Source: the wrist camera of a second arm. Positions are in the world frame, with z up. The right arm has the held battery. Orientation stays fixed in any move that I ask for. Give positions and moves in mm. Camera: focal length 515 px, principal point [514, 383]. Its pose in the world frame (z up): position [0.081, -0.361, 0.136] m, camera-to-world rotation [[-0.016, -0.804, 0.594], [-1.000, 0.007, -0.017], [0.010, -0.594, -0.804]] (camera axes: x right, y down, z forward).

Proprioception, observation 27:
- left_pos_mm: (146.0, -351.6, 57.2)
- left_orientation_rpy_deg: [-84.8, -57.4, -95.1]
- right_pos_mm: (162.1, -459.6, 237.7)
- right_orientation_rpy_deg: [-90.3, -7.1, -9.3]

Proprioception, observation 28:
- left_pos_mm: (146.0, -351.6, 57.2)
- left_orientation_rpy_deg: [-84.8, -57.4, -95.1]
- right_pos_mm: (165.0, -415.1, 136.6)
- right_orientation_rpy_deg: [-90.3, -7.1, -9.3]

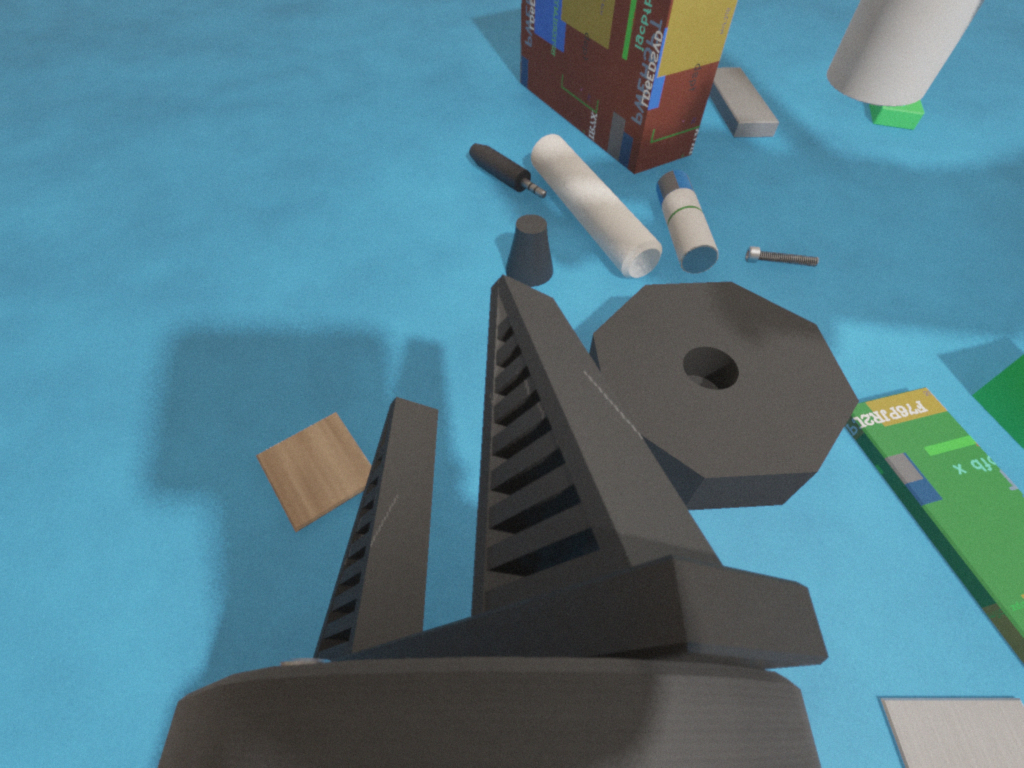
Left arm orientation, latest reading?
[-84.8, -57.4, -95.1]
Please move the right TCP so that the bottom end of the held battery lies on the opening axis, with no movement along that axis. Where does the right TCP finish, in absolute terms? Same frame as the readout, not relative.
(170.7, -415.9, 136.6)
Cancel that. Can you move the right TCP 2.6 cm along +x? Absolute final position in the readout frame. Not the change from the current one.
(191.0, -415.1, 136.6)
